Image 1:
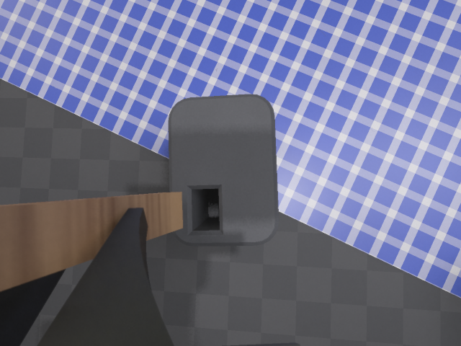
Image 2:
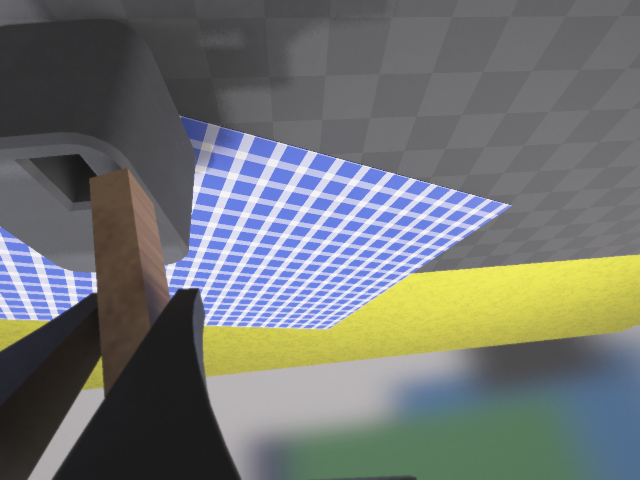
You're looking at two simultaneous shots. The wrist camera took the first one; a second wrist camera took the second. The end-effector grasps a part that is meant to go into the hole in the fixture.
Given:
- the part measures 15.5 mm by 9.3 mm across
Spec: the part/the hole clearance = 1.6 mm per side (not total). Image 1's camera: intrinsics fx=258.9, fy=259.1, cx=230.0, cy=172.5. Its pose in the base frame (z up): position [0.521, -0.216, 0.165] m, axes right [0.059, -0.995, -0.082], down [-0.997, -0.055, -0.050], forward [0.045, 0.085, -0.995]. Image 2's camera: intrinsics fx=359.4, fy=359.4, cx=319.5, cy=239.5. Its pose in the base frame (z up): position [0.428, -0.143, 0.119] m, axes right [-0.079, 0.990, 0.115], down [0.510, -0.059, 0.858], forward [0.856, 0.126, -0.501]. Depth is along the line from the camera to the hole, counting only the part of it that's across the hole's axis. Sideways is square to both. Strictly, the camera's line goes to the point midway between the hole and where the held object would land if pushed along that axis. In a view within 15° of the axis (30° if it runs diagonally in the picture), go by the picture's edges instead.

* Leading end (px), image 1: (173, 209)
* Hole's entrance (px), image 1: (204, 210)
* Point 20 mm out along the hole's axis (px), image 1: (194, 215)
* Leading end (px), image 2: (123, 191)
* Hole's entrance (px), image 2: (74, 185)
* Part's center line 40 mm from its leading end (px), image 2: (141, 327)
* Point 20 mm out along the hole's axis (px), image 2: (55, 249)
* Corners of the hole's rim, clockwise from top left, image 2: (25, 163), (77, 158), (115, 203), (71, 207)
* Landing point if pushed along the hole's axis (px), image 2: (125, 181)
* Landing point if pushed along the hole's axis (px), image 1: (175, 209)

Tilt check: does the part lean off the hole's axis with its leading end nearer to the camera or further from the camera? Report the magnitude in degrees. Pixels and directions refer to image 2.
Further, 9 deg

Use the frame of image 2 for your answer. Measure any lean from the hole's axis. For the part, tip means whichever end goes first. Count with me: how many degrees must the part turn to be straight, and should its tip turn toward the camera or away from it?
9 degrees, toward the camera.

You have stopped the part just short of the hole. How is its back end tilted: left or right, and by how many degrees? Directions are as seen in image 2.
Right, 11°

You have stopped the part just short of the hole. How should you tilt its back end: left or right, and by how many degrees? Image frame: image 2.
Left, 11°

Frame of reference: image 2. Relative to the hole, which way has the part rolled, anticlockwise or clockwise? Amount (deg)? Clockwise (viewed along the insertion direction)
Anticlockwise, 1 deg

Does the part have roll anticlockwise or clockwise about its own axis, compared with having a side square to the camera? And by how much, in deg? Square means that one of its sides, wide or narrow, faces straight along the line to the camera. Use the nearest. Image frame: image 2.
Anticlockwise, 21 deg

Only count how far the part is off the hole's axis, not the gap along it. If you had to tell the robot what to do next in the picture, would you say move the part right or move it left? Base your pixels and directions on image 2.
I'd say move it left.

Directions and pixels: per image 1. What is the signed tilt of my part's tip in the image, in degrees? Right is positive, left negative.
14°

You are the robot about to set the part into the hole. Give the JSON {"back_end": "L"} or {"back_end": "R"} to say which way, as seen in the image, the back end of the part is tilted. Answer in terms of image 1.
{"back_end": "L"}
